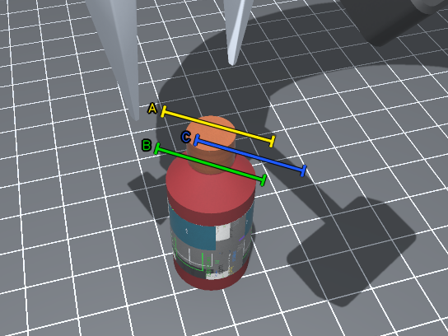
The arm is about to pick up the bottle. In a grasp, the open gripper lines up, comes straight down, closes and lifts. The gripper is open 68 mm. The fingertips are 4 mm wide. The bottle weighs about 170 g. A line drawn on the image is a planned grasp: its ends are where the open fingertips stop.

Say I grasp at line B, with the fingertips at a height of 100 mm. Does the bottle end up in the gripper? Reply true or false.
true
